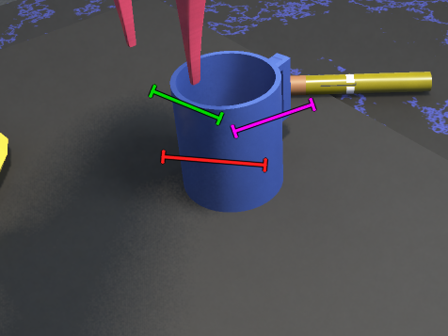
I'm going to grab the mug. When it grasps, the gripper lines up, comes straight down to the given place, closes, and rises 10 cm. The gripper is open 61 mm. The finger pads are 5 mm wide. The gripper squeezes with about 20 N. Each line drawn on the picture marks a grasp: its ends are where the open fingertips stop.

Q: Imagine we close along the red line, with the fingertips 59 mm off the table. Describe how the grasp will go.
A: The fingers miss it, and close on air.
